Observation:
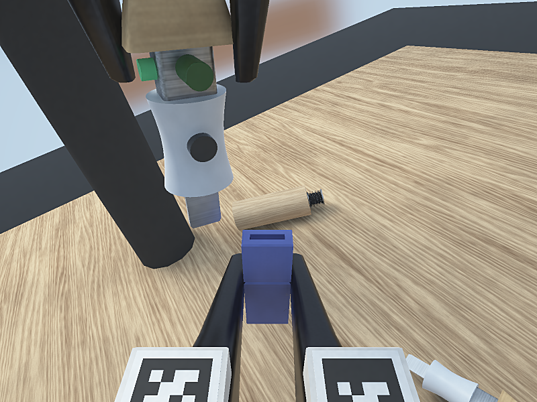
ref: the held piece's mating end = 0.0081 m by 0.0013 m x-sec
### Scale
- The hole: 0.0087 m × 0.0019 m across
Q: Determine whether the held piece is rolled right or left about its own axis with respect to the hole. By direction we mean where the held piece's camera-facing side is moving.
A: Right
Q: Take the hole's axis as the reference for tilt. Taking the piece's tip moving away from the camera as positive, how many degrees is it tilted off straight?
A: -5.8°
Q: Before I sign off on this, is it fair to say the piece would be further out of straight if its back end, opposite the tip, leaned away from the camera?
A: Yes
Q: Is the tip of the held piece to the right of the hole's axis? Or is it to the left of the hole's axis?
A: Left
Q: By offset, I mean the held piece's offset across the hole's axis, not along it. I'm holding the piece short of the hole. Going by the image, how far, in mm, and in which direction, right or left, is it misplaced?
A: 15.3 mm, left
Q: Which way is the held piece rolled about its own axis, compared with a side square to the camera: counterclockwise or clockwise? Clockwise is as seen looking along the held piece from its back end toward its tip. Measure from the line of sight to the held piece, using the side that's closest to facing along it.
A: Counterclockwise
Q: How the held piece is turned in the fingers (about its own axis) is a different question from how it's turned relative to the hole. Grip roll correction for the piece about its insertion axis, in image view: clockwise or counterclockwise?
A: clockwise
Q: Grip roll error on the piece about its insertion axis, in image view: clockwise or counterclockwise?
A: counterclockwise
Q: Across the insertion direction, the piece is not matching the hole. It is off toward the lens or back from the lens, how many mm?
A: Back from the lens, 6.5 mm.
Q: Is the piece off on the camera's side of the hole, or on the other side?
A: the other side
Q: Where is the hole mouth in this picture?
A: (267, 236)
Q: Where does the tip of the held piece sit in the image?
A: (205, 223)
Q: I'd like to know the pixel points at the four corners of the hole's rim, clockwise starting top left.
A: (250, 234), (284, 234), (284, 239), (249, 239)
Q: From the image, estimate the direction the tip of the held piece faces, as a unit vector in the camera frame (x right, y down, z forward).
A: [0.02, 0.84, 0.55]
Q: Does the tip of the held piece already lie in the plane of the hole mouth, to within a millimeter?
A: Yes
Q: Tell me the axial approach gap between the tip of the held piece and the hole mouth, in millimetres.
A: 0.3 mm
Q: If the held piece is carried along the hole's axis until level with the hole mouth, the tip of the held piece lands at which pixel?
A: (206, 224)
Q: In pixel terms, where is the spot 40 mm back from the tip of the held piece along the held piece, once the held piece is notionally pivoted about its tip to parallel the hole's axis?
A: (181, 66)
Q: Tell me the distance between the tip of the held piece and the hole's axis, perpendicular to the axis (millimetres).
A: 16.6 mm
